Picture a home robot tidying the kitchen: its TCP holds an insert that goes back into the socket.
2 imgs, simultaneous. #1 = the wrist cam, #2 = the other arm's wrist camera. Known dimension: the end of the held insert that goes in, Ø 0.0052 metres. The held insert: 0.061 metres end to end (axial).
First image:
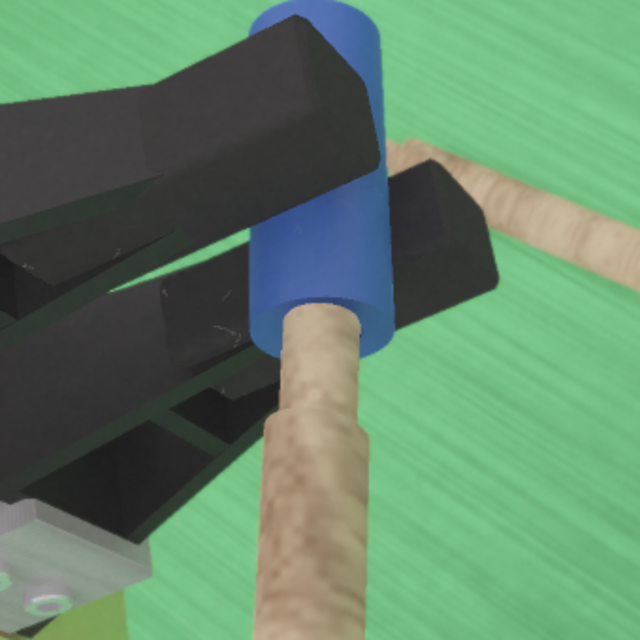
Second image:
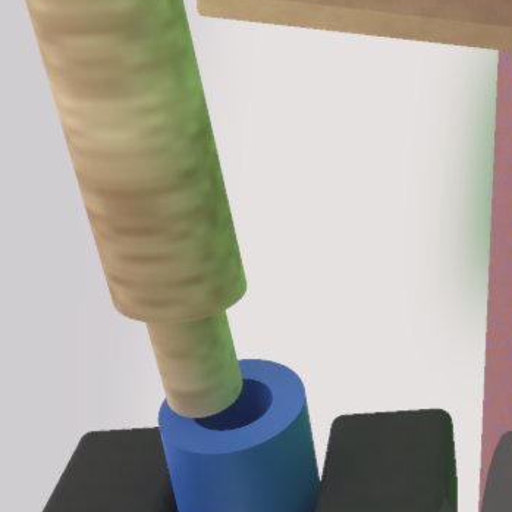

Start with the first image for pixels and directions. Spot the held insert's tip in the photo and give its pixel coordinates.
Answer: (321, 320)
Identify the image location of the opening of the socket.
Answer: (322, 332)
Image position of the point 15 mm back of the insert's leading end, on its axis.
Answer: (314, 524)
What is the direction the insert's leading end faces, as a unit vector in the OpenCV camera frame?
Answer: [-0.03, -0.91, 0.40]
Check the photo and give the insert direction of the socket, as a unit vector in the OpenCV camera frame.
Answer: [-0.08, -0.91, 0.40]
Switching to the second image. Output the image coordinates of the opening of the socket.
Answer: (232, 403)
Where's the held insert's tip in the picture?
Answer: (205, 392)
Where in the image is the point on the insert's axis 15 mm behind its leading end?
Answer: (159, 211)
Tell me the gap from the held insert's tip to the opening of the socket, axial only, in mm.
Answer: 0.3
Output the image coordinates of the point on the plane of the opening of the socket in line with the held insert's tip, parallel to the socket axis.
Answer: (206, 396)
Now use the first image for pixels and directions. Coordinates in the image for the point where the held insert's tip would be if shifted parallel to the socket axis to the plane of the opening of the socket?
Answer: (321, 316)
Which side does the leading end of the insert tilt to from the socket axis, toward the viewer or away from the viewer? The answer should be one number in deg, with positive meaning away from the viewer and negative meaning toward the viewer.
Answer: 0
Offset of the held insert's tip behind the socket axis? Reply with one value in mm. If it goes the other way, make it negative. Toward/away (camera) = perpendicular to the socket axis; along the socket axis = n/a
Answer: -2.2
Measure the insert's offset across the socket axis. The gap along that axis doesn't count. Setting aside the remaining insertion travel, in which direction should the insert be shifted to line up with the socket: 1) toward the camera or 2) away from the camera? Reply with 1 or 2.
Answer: 2
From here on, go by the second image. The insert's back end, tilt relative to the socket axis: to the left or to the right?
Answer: Left
